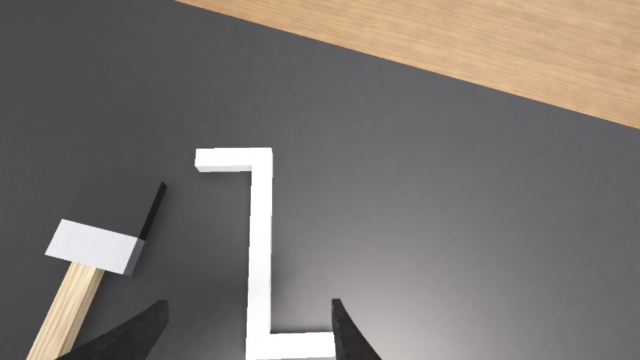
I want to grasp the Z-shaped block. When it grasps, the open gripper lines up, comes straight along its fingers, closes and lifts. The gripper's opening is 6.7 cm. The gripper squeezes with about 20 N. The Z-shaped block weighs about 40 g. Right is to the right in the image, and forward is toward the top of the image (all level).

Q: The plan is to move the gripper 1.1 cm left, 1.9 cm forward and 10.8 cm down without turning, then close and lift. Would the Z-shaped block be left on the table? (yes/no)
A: no

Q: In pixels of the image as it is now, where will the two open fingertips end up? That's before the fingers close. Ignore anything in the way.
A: [210, 283] and [305, 283]
